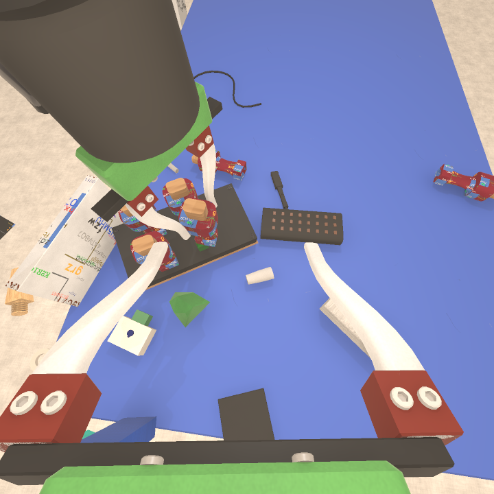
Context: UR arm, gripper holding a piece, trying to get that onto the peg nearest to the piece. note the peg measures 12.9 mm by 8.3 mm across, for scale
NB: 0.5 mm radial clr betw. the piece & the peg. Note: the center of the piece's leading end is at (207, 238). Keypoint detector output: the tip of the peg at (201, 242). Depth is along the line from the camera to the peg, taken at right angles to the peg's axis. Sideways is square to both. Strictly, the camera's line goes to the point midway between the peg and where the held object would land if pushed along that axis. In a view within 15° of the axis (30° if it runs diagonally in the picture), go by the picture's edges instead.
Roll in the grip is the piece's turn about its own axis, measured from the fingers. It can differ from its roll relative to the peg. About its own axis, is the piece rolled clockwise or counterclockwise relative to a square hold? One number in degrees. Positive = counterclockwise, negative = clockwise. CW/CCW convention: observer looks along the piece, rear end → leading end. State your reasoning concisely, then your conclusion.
Across its leading end, its midline runs from (198, 236) to (216, 239)
Square in the fingers, that would run from (200, 232) to (214, 243)
So it's rolled about 27° counterclockwise
=> 27
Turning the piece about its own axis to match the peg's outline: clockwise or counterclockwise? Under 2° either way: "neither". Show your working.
Across its leading end, its midline runs from (198, 236) to (216, 239)
Matched to the peg, that would run from (198, 241) to (216, 234)
So it's rolled about 35° clockwise
=> counterclockwise
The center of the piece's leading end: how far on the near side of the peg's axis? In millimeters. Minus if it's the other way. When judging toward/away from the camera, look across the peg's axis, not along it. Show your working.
Leading end at (207, 238), peg at (201, 242)
Gap along the axis ≈ 0.7 mm
Pushed straight on, it lands at (207, 238)
Its miss has a component of 1.6 px to the far side
Scale that way ≈ 0.77 px/mm
Offset = 1.6 / 0.77 = 2.1 mm
=> -2.1
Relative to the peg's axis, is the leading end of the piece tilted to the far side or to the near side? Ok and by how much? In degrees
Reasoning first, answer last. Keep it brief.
If it were straight, the piece would be seen about 19° from end-on
It's seen about 21° from end-on
Its rear end leans 21 - 19 = 2° to the far side, so its leading end points to the near side
=> near side, 2°
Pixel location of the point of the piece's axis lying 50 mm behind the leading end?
(200, 222)
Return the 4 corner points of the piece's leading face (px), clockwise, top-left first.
(200, 229), (218, 232), (214, 247), (196, 243)
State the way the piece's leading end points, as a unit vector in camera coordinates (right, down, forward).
[-0.02, 0.28, 0.96]
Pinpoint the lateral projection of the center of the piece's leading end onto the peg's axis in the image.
(201, 242)
